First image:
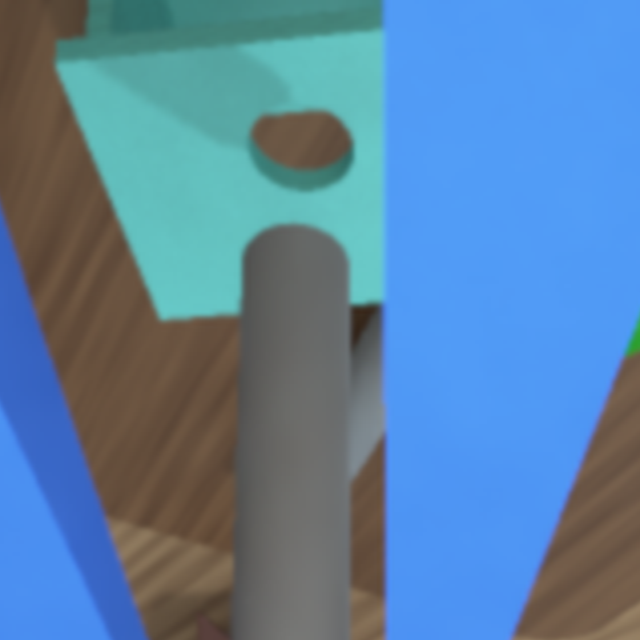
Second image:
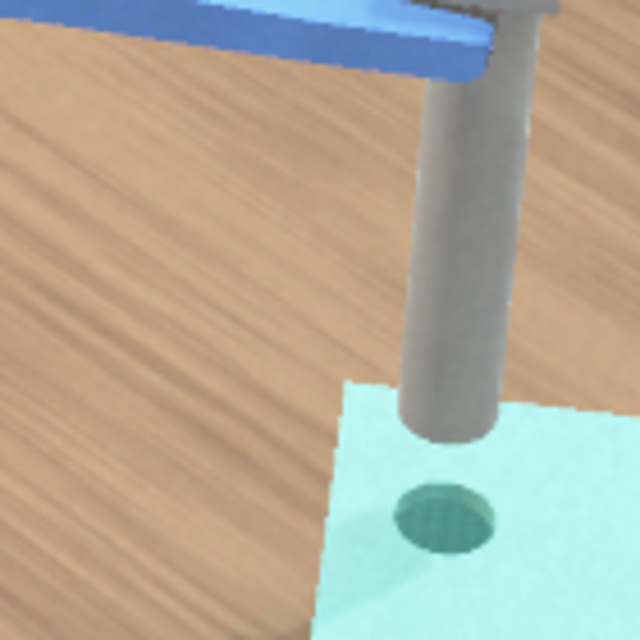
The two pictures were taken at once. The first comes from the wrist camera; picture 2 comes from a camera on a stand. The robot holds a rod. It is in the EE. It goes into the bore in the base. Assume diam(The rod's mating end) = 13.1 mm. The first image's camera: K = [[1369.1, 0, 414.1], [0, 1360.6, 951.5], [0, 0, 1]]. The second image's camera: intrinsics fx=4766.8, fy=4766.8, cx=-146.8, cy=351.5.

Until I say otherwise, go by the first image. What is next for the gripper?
Move the rod 1.5 mm away from the camera. Then slide it straight in.
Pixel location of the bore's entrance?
(301, 148)
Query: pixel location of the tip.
(295, 266)
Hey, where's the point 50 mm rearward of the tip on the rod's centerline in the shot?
(291, 630)
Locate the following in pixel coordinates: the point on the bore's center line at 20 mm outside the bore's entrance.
(297, 280)
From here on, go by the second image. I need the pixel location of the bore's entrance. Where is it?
(445, 518)
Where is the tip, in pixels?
(448, 410)
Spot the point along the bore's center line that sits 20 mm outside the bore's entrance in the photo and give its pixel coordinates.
(460, 408)
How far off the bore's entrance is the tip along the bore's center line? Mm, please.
19.2 mm
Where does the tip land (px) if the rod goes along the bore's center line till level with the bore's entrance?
(433, 516)
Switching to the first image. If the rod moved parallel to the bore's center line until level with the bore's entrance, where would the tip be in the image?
(299, 139)
